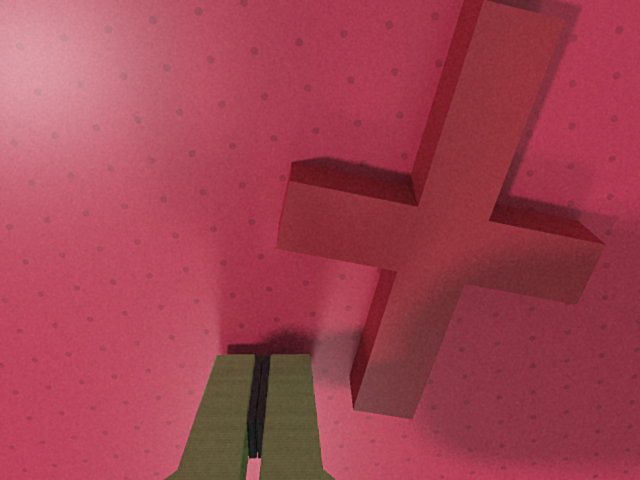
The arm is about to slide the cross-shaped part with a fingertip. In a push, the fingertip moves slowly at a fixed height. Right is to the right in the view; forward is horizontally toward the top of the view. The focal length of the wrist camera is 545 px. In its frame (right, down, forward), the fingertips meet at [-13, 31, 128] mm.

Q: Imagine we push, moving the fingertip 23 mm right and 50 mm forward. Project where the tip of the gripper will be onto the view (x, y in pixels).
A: [369, 166]

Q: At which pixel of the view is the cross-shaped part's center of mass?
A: [435, 233]

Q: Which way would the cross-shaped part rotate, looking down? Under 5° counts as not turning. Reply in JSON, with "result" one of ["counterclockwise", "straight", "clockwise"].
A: {"result": "clockwise"}
